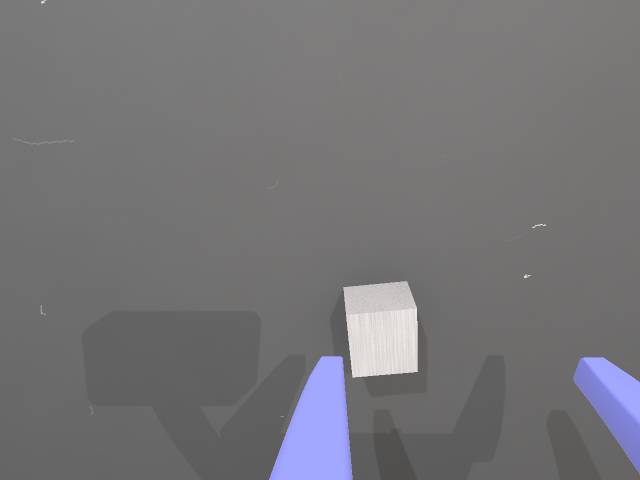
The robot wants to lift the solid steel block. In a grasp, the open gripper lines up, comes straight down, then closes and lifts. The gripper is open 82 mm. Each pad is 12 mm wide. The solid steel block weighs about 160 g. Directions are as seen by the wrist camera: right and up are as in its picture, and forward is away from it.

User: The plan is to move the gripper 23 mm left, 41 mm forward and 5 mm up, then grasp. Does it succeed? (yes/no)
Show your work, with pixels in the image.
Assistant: Open fingertips: (287, 327) and (468, 328)
Their height above the table: 9 mm
Way in: clear.
The fingers overlap it by 12 mm from their tips.
Width at the pads: 29 mm
Once gripped, the pads press on it about 5° from head-on.
Weight: about 160 g
Center of mass: (379, 328), 1 mm horizontally from the middle of where it's gripped
The pads can hold that.
Answer: yes
